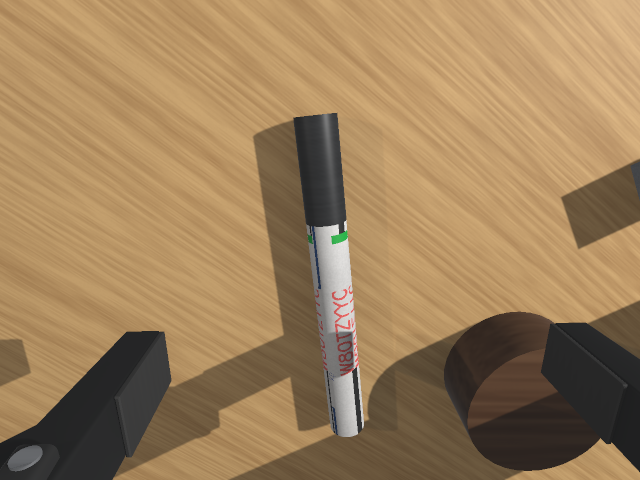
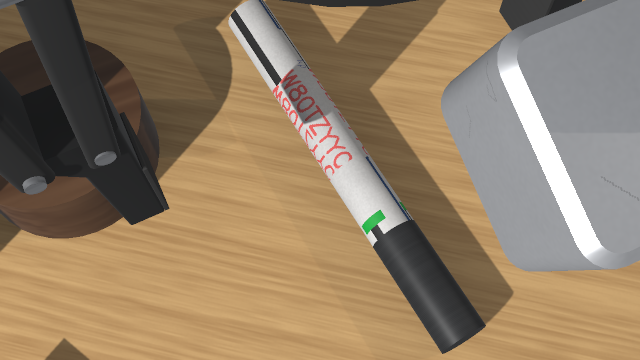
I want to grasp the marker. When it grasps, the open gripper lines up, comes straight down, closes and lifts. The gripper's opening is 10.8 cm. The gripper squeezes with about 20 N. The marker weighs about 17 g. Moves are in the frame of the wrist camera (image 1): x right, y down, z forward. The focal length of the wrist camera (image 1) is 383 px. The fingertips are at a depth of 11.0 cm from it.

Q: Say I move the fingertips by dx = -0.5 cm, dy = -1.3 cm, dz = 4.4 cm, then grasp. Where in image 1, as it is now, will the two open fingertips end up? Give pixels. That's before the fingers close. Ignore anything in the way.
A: (199, 289) and (468, 285)

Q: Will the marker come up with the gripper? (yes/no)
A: no

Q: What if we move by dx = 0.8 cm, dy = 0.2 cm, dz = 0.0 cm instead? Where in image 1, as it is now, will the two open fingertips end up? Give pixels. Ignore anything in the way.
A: (195, 363) and (571, 355)

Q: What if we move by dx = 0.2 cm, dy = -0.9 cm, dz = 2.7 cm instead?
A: (204, 308) and (507, 302)

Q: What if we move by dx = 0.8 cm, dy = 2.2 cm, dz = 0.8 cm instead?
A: (206, 421) and (556, 412)

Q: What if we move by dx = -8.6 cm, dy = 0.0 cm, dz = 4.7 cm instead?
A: (1, 321) and (268, 316)

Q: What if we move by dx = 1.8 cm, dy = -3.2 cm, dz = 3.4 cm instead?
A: (253, 242) and (539, 238)

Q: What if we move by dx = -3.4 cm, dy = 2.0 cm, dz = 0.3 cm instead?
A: (54, 424) and (424, 414)

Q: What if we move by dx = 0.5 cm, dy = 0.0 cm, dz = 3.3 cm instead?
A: (217, 329) and (507, 323)

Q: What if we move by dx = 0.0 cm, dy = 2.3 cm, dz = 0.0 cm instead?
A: (168, 435) and (544, 425)
